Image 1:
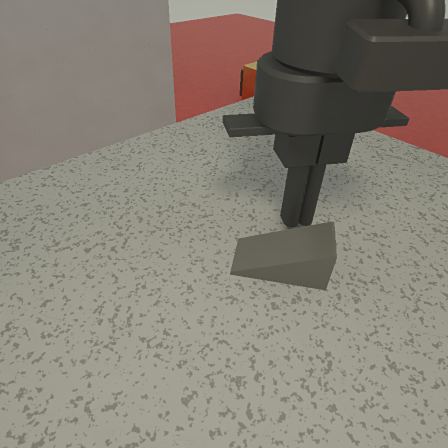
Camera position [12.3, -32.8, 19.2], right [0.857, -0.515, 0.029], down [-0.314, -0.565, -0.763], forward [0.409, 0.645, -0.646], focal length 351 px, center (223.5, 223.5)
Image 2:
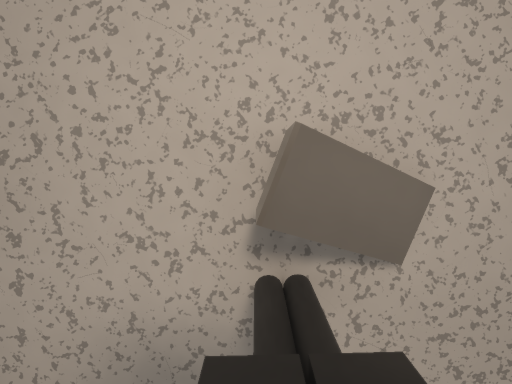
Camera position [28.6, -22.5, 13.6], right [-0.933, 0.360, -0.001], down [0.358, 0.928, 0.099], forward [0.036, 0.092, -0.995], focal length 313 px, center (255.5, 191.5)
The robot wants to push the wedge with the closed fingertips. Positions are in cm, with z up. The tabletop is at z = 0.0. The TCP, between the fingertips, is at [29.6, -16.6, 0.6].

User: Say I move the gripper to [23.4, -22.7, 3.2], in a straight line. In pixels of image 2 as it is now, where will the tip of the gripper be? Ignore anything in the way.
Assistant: [403, 98]

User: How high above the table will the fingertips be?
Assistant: 3.2 cm

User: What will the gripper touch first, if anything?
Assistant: The wedge

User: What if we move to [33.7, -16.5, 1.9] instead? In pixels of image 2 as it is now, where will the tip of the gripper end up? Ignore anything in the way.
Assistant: [191, 350]

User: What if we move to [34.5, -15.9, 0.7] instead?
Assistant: [183, 353]

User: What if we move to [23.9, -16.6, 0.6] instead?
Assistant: [408, 250]

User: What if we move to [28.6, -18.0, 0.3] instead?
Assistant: [293, 258]
